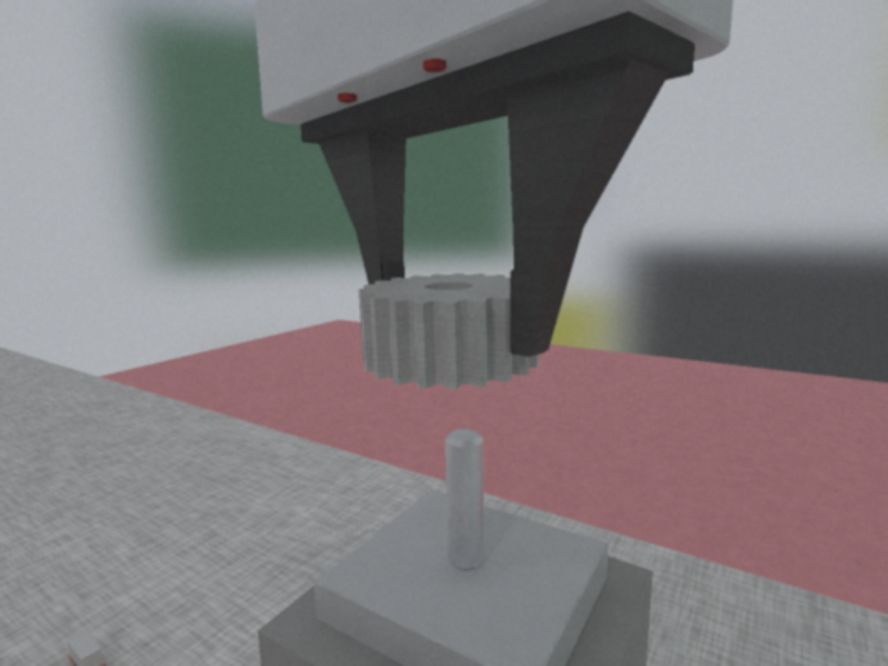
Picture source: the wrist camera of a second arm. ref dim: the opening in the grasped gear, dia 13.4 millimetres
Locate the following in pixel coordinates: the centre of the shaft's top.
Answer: [464, 434]
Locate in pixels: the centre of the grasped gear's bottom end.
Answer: [450, 358]
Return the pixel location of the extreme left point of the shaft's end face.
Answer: [450, 434]
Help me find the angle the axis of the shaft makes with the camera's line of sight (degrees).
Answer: 66.8 degrees
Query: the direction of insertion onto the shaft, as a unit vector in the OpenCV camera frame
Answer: [0.02, 0.98, 0.20]
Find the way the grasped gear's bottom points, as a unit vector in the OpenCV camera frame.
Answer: [0.03, 0.97, 0.24]
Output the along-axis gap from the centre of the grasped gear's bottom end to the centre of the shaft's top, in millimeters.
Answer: 21.2 mm
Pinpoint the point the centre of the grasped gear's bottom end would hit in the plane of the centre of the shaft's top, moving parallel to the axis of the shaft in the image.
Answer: [452, 429]
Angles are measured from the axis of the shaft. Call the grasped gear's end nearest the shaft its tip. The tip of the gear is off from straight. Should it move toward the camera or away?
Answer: toward
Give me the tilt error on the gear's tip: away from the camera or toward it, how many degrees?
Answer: Away from the camera, 2.1°
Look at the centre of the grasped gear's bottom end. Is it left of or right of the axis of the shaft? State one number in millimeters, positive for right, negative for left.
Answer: -3.4
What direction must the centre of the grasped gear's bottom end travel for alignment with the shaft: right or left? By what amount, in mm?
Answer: Right, 3.4 mm
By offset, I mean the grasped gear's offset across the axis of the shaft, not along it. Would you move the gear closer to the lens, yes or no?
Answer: Yes
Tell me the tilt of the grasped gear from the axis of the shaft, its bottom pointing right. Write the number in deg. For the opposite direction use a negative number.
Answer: +0.3
